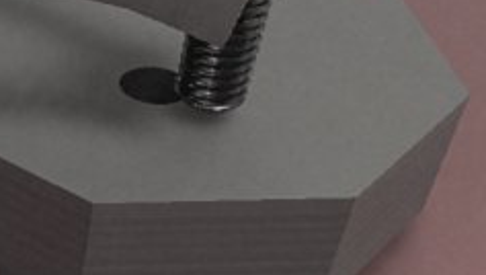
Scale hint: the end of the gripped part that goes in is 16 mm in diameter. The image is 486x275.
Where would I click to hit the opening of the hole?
(155, 85)
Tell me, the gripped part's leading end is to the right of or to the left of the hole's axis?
Right
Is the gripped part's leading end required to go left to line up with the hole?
Yes
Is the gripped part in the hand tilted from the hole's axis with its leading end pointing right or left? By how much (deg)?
1° left
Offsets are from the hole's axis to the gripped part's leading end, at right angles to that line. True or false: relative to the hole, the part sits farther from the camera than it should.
False
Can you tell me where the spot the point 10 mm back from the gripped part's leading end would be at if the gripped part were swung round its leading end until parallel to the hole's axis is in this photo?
(219, 50)
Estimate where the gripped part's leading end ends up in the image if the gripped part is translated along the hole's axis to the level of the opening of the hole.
(206, 110)
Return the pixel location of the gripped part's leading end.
(209, 93)
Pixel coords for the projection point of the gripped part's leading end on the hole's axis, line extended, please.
(158, 69)
